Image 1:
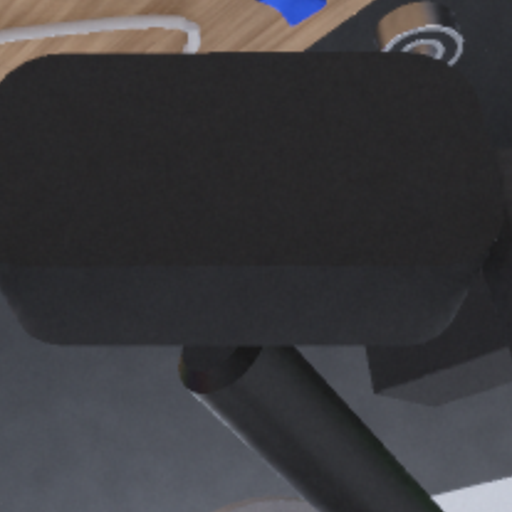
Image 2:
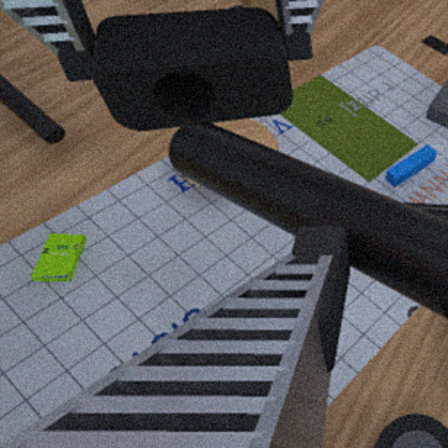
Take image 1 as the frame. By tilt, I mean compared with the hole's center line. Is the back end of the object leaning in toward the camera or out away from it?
toward
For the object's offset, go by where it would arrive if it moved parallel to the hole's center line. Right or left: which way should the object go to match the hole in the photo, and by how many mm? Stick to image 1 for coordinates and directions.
Left, 1 mm
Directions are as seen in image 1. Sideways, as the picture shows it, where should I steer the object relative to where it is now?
Further left
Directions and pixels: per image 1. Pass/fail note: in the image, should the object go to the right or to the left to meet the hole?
To the left
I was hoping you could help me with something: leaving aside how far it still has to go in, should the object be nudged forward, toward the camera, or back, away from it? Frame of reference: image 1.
back
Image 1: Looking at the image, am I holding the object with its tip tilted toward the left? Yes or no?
Yes
